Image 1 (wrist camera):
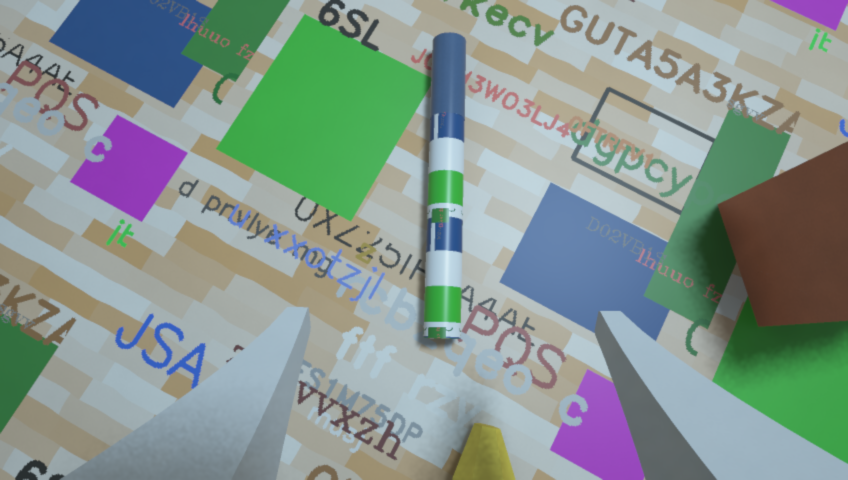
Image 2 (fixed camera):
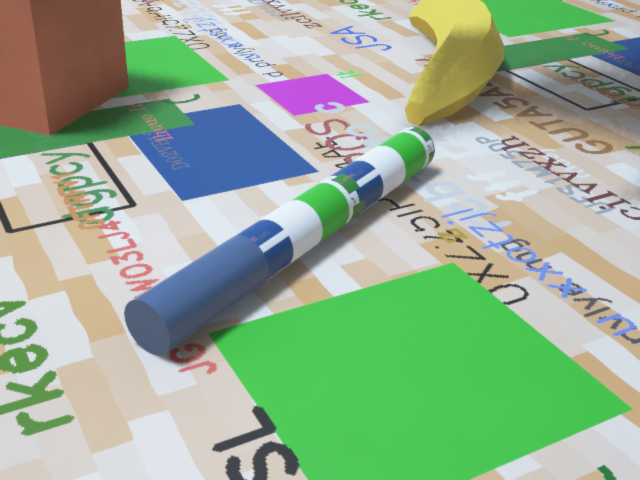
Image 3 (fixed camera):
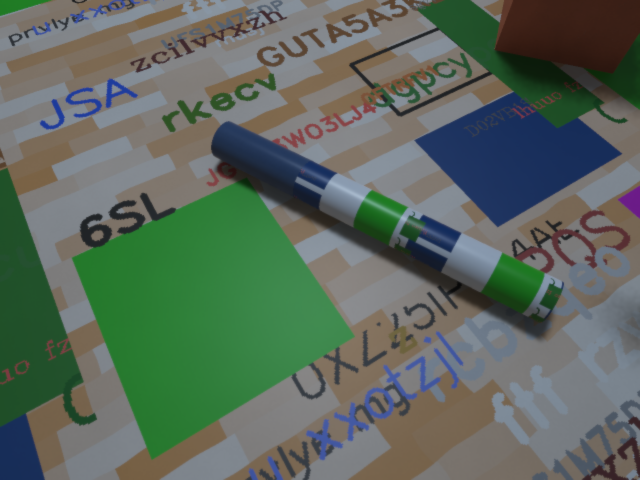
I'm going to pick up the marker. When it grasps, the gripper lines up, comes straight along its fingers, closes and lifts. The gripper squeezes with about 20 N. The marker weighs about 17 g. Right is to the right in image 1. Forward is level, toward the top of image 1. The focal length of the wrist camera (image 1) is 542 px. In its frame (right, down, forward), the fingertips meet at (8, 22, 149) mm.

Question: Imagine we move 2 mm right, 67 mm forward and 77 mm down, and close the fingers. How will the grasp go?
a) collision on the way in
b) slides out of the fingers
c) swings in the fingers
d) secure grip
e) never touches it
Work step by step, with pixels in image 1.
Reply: Open fingertips: (355, 174) and (535, 176)
Their height above the table: 16 mm
Way in: clear.
The fingers overlap it by 3 mm from their tips.
They meet a corner or a slope.
That's too steep for friction to hold.
Answer: b
